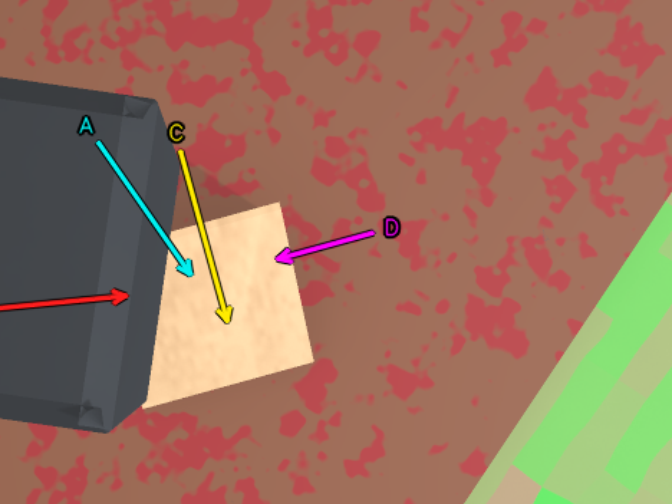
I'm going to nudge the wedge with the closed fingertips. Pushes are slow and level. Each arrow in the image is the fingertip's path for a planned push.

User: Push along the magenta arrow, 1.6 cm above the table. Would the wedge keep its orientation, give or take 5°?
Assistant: Yes
